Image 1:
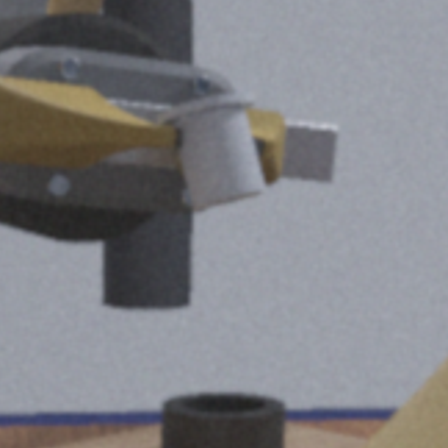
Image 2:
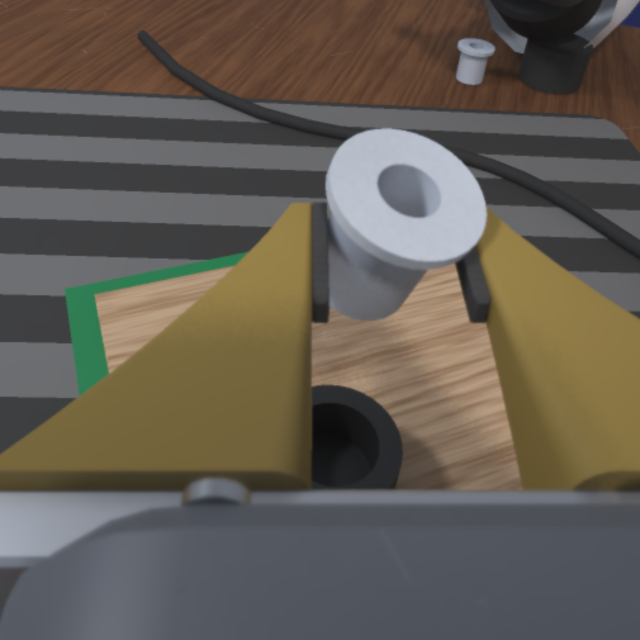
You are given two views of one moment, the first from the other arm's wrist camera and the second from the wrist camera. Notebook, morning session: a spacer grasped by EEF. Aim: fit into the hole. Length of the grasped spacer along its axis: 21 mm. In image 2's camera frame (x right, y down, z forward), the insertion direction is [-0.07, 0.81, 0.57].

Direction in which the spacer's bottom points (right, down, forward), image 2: [-0.25, 0.61, 0.75]
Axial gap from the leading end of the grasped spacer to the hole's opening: 45 mm
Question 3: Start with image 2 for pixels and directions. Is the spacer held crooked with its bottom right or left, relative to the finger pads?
Left
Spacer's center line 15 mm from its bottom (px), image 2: (393, 217)
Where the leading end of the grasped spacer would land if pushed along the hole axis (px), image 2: (333, 445)
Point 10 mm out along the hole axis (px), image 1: (226, 359)
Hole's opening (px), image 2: (333, 442)
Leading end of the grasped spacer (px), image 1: (229, 200)
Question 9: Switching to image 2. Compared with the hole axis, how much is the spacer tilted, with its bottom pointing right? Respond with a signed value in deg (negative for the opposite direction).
-12.9
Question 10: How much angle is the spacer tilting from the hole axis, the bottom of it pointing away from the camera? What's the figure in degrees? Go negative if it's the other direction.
13.4
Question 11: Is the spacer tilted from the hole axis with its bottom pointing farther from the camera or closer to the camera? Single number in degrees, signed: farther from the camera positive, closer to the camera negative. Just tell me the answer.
13.4
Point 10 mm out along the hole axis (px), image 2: (337, 410)
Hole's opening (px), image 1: (224, 404)
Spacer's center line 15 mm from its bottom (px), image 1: (212, 133)
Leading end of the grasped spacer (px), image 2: (359, 273)
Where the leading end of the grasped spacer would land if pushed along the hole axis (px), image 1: (223, 403)
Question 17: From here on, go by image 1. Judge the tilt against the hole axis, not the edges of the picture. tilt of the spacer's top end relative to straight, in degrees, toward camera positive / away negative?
-9.2°
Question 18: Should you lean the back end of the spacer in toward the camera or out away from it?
toward
